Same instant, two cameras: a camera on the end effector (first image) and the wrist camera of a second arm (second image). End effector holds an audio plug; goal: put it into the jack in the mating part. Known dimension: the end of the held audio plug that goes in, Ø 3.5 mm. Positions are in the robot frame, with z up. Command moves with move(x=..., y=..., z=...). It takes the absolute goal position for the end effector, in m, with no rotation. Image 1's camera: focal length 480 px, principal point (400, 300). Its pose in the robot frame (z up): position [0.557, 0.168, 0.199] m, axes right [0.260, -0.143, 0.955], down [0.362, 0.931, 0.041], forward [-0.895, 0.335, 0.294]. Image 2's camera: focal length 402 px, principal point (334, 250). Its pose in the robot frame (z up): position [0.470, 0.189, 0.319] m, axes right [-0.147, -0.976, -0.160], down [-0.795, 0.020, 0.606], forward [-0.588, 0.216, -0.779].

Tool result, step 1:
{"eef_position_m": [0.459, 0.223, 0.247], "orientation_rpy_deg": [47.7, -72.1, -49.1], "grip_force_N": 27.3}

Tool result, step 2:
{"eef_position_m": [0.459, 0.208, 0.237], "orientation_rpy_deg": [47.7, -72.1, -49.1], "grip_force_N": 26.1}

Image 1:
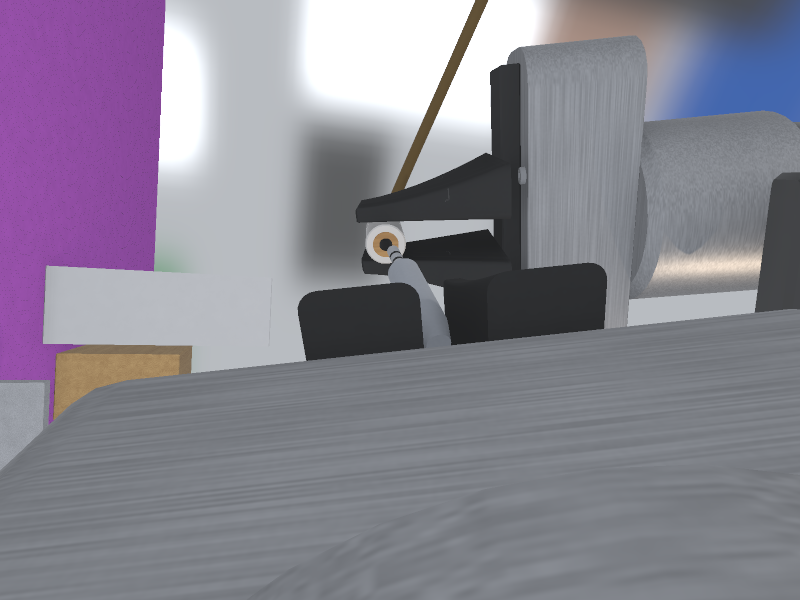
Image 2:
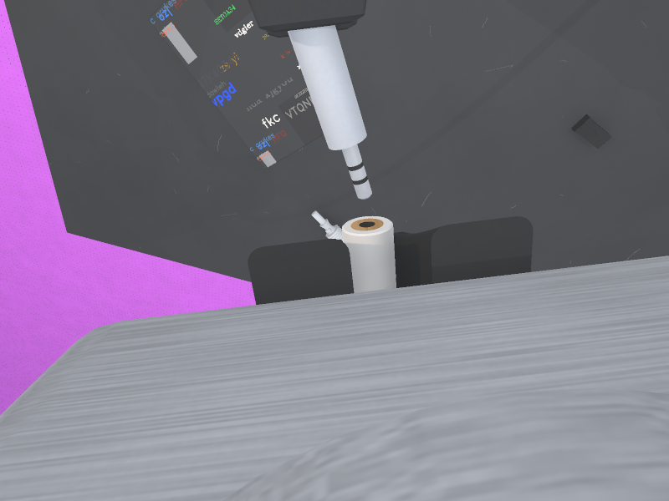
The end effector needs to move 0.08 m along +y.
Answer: move(x=0.459, y=0.288, z=0.237)

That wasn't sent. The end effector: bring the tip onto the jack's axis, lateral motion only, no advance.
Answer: move(x=0.459, y=0.208, z=0.235)

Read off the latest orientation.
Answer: [47.7, -72.1, -49.1]
